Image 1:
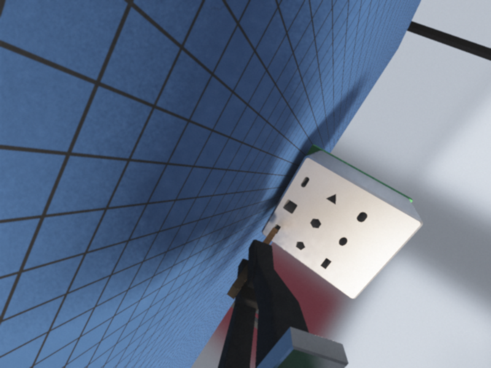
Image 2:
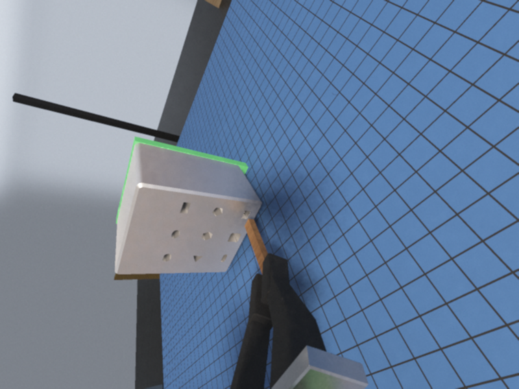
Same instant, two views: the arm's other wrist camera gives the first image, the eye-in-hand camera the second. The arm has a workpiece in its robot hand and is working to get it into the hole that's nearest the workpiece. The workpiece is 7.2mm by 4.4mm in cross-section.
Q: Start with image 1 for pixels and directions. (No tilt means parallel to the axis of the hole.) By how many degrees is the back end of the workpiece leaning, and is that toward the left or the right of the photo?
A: 5°, toward the right.
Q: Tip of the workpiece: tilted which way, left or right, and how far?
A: 5° to the left
